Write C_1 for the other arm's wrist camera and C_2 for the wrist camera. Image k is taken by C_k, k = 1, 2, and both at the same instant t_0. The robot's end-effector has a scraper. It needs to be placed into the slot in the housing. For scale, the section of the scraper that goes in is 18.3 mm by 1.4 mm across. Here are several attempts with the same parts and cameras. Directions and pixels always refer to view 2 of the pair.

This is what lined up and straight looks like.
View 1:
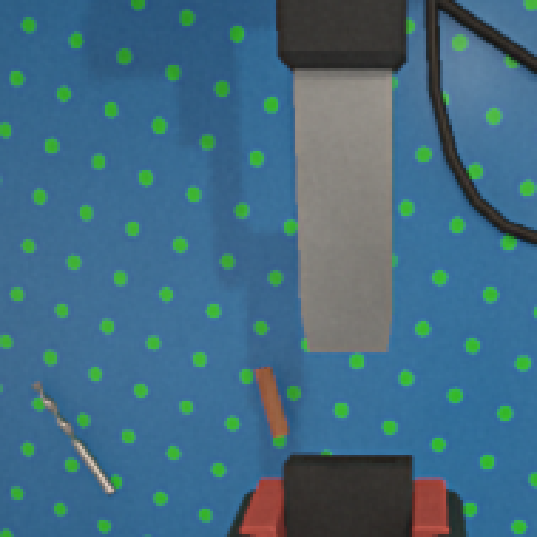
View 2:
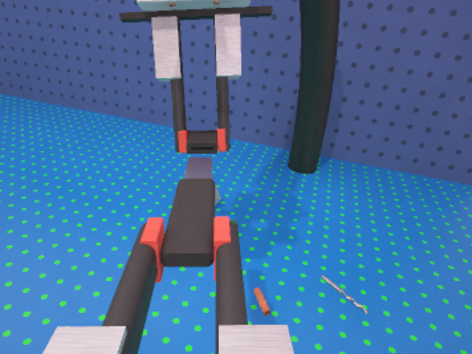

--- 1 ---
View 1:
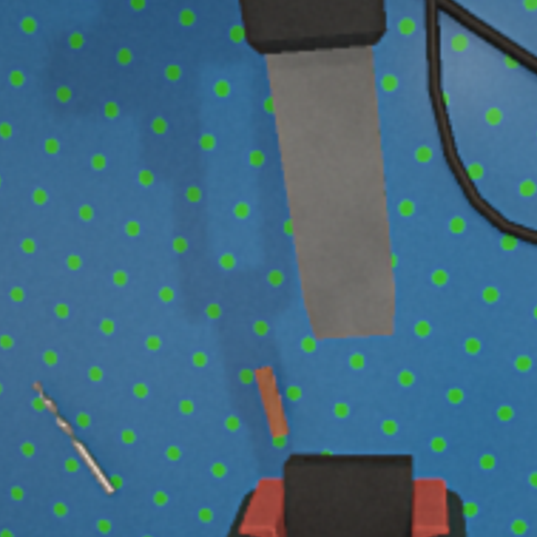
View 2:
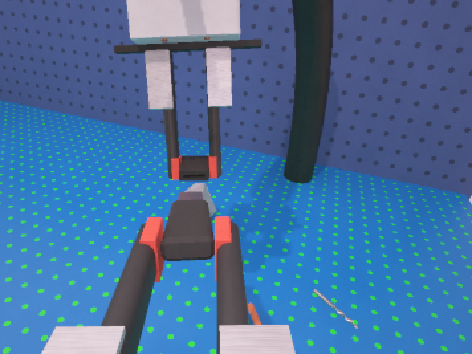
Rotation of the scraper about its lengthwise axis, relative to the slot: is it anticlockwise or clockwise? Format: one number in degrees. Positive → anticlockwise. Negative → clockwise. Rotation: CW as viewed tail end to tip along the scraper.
0
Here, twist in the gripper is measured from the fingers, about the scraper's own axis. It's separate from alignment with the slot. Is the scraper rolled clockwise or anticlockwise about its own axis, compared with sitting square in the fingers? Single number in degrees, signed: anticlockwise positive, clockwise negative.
1
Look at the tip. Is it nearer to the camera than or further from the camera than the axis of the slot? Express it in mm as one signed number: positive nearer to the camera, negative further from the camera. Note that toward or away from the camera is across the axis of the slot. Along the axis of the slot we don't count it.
-3.4
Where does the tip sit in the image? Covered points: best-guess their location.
(190, 192)

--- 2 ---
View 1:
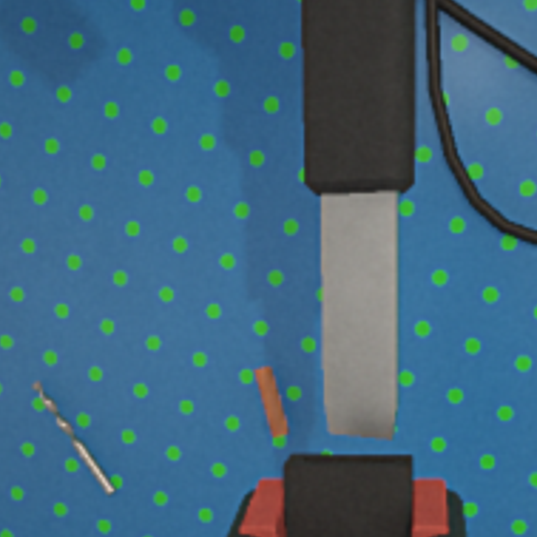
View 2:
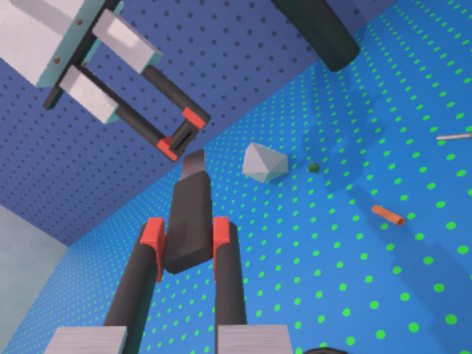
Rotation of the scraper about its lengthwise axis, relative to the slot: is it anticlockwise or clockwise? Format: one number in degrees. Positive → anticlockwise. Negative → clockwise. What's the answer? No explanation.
-22
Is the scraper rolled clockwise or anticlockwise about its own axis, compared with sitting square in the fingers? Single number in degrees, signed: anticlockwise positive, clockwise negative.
26
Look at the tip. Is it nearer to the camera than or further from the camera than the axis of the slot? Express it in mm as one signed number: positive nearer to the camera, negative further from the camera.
-6.5
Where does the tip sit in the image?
(194, 152)

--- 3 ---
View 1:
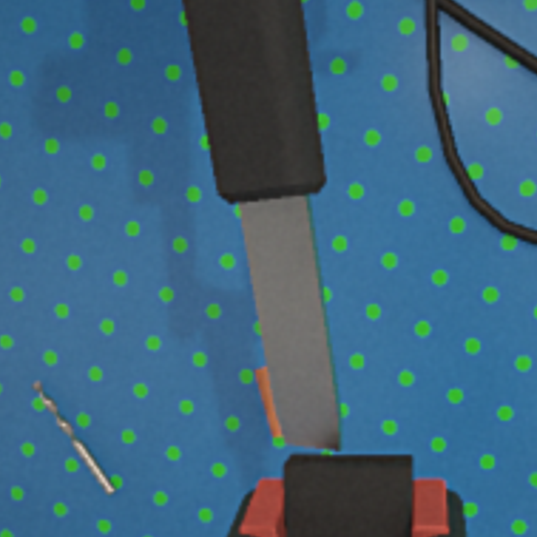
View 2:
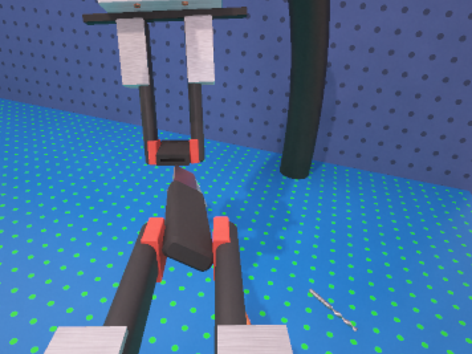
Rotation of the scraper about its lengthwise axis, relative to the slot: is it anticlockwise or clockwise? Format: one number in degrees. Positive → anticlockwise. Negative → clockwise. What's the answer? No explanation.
-32
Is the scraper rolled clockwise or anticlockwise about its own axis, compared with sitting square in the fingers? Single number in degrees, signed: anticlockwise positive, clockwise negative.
-31
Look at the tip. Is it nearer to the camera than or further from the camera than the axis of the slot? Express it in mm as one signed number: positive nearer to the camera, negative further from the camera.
-4.5
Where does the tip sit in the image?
(184, 169)

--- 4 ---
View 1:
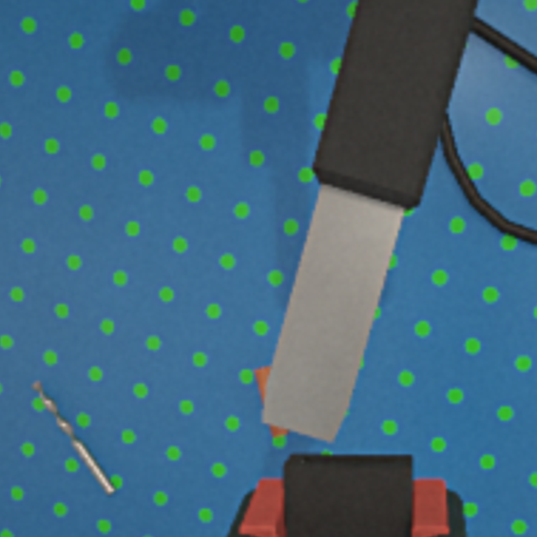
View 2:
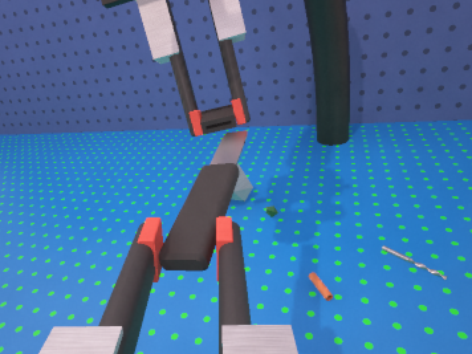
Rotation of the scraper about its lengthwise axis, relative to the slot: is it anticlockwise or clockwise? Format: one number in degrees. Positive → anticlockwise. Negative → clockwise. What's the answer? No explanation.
-1
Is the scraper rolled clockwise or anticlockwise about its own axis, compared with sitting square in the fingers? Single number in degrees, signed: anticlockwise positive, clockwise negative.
13
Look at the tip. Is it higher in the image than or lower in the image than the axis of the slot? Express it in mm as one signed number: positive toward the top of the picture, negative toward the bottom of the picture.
-4.4
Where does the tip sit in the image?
(236, 132)

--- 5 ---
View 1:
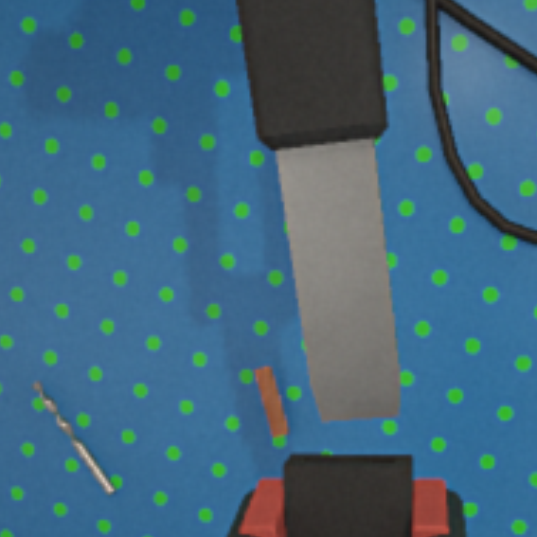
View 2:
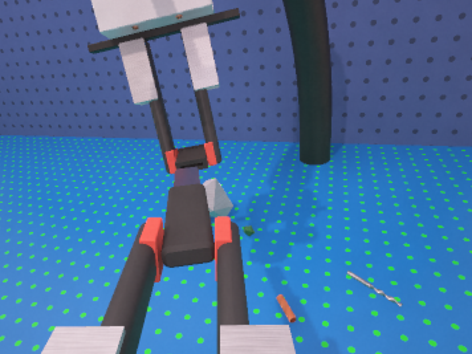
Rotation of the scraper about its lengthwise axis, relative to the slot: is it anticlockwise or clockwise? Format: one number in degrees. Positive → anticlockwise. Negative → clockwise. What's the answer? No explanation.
-5
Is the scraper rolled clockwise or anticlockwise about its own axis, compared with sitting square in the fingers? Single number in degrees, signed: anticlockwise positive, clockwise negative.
5
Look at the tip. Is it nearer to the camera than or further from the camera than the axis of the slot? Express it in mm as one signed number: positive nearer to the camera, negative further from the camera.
0.9
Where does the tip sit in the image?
(186, 168)
